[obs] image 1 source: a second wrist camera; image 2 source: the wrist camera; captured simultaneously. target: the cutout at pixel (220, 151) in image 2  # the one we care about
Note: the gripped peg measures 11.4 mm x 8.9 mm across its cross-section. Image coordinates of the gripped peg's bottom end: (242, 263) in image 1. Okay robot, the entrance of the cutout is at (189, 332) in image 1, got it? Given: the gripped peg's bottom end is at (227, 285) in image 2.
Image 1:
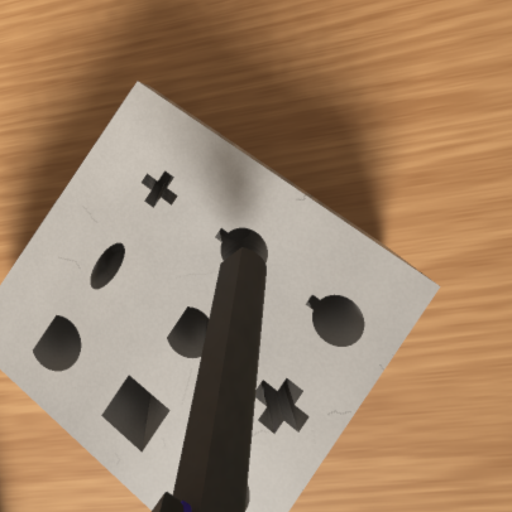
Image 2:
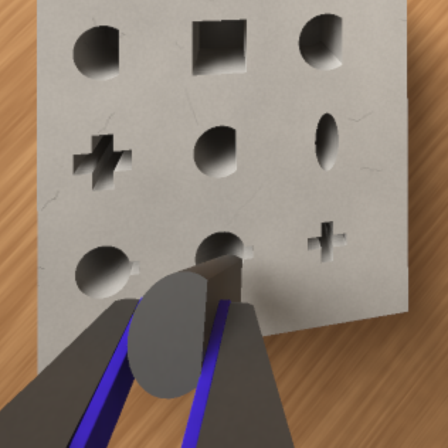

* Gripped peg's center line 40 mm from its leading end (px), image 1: (208, 482)
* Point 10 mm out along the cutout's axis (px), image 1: (189, 356)
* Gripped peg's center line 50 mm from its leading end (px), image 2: (186, 322)
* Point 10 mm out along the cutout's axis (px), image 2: (219, 173)
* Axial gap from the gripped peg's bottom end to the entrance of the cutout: 9.9 mm
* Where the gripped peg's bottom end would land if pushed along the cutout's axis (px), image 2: (227, 254)
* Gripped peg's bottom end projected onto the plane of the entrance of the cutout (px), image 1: (237, 248)
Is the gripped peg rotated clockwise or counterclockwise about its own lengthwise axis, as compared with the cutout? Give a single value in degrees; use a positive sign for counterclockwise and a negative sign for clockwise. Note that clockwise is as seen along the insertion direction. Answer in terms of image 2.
-2
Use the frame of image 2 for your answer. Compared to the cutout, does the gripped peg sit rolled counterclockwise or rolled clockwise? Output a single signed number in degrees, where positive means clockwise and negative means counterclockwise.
2
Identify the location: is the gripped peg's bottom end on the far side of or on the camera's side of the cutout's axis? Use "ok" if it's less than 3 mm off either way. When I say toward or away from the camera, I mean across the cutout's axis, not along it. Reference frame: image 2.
Far side
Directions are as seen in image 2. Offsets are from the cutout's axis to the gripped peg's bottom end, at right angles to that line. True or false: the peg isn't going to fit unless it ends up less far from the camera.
True
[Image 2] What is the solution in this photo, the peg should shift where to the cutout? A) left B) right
A
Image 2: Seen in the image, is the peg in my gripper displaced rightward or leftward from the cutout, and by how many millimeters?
Rightward, 2.4 mm
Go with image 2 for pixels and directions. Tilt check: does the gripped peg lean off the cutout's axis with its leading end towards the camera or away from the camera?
Away
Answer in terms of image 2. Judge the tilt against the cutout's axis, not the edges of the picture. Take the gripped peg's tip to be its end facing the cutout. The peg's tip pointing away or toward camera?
away
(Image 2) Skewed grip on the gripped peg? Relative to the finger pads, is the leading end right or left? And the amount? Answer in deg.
Left, 3°
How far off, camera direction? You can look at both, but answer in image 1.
21.2 mm too close to the camera.
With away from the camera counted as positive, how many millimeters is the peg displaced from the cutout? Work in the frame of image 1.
-21.2 mm
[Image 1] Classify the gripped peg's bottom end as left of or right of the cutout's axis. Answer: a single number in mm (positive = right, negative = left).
14.9
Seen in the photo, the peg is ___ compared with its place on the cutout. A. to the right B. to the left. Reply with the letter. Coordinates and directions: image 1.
A
